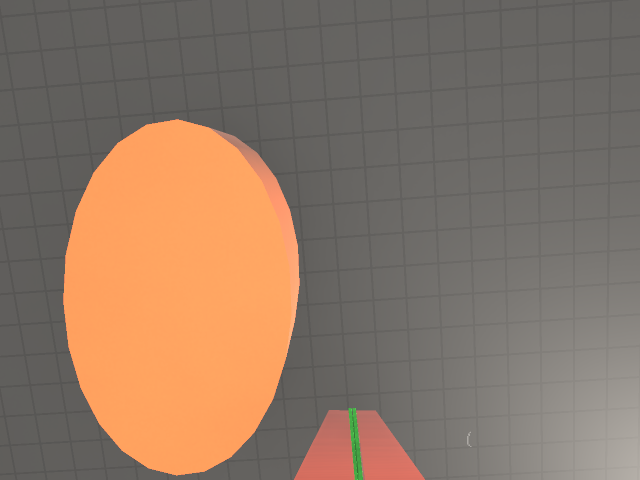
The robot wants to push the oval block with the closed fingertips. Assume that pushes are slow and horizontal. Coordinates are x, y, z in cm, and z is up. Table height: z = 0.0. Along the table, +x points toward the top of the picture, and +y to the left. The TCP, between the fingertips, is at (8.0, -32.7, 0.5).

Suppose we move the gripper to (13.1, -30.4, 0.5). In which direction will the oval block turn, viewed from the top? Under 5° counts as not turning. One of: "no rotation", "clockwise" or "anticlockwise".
anticlockwise

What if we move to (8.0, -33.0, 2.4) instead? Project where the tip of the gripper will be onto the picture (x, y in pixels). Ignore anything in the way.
(367, 466)
